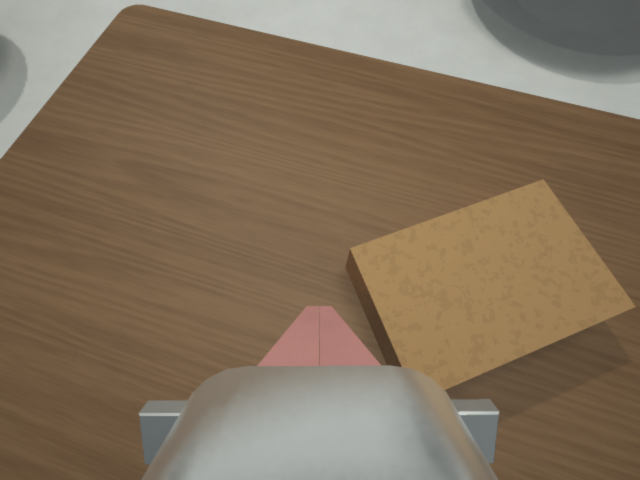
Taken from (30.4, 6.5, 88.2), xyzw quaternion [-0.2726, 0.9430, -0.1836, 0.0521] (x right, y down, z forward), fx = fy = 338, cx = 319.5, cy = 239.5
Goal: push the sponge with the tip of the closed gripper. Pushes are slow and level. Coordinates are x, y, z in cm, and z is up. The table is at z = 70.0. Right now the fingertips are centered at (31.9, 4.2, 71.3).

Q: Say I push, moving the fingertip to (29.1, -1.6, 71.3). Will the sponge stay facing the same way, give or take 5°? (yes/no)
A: no
